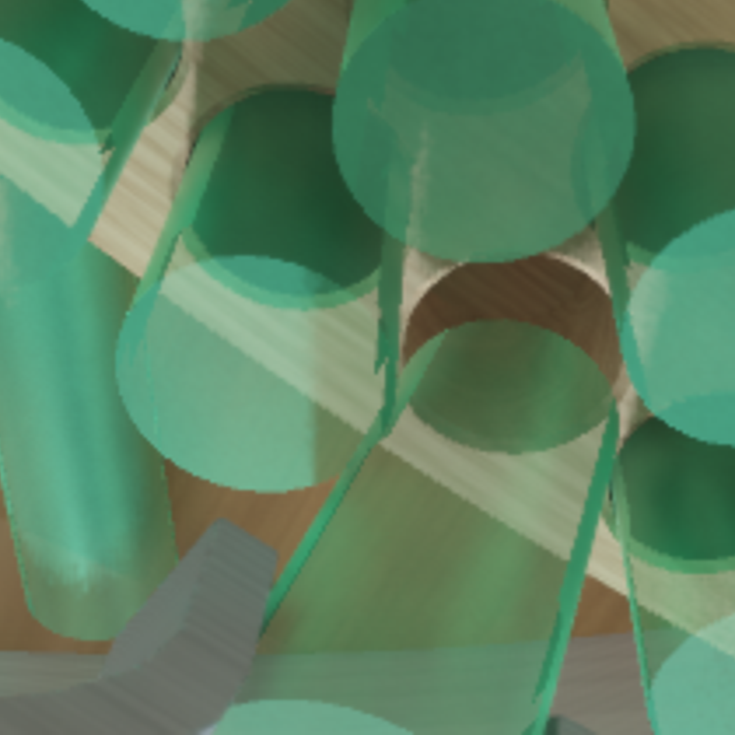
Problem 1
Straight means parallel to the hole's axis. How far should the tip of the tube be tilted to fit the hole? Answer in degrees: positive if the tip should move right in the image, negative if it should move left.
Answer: -11°

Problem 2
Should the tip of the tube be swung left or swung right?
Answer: It should be swung left.

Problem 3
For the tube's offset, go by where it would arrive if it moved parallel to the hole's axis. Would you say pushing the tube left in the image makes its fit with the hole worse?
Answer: Yes

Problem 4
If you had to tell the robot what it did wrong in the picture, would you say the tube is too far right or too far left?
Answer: I'd say it's too far left.

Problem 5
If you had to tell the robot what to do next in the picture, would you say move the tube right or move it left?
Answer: I'd say move it right.

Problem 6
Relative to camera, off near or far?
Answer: Far

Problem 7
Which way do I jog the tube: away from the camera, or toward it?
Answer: toward

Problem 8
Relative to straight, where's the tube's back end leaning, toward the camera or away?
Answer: It's leaning toward the camera.

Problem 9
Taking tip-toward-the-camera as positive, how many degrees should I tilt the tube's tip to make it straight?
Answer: 7 degrees

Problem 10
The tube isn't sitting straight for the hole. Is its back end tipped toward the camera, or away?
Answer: Toward
